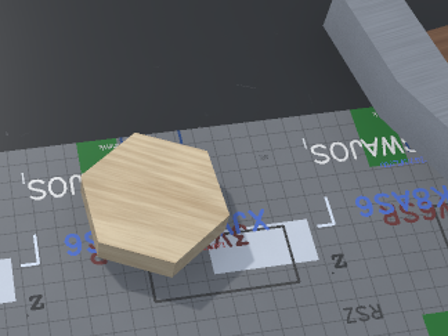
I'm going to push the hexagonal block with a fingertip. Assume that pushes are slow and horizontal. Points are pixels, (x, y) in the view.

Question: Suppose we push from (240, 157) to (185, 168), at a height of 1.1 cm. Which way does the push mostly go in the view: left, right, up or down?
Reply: left

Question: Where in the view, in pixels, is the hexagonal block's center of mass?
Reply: (153, 203)

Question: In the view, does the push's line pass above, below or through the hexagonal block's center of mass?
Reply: Above it

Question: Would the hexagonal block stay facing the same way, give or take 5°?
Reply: No
